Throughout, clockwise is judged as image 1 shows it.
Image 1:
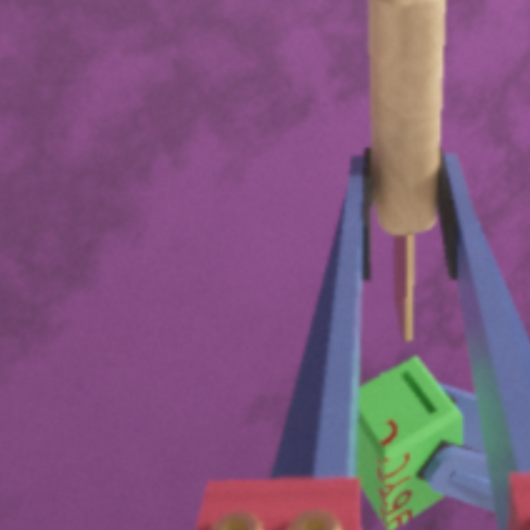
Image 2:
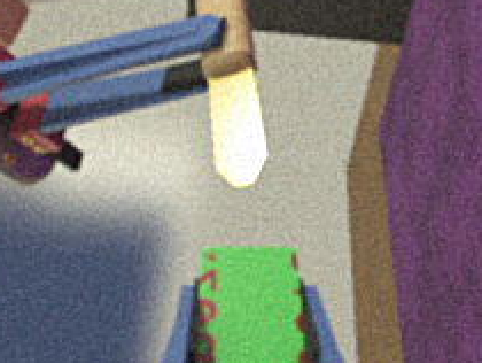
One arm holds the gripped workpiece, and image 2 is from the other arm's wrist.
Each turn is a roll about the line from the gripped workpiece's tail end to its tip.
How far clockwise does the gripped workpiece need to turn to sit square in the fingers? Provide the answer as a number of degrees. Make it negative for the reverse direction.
+12
